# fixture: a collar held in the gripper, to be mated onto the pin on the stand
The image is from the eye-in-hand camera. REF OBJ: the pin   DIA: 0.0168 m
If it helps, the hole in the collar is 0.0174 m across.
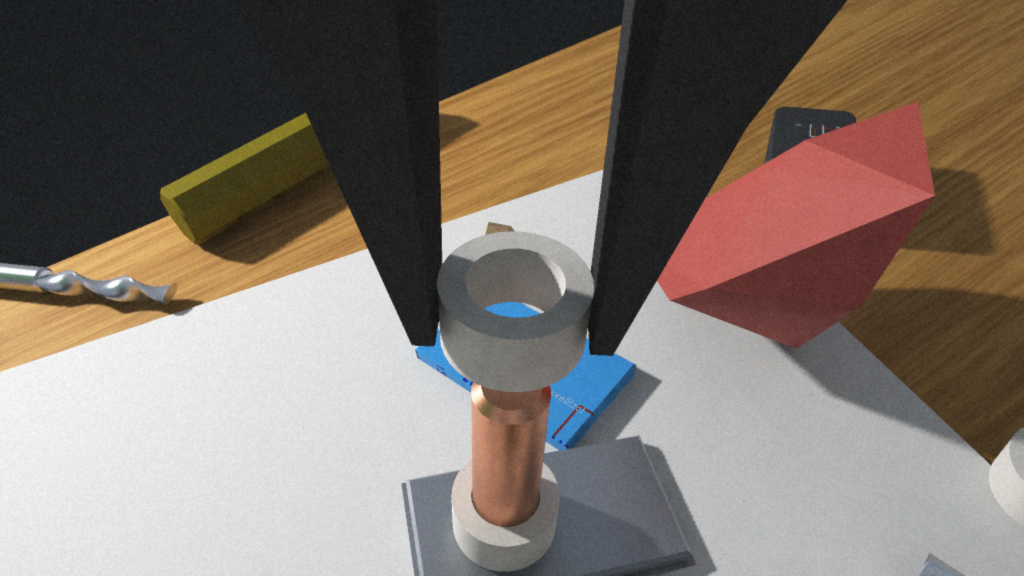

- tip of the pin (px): [511, 385]
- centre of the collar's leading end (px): [512, 334]
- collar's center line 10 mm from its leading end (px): [514, 297]
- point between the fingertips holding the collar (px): [513, 325]
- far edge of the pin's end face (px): [512, 361]
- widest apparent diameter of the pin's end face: 61 px
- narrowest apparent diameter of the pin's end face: 48 px
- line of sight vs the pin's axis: 38.4°
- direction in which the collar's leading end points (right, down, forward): [-0.03, 0.72, 0.69]
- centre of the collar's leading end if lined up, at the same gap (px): [514, 326]
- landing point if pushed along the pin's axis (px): [509, 393]
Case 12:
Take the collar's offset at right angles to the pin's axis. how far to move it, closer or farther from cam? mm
farther, 2 mm
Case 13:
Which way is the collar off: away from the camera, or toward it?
toward
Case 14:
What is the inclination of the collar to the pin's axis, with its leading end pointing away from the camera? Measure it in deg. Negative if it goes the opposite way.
0.4
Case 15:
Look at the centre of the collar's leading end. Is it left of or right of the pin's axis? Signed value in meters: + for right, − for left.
0.000
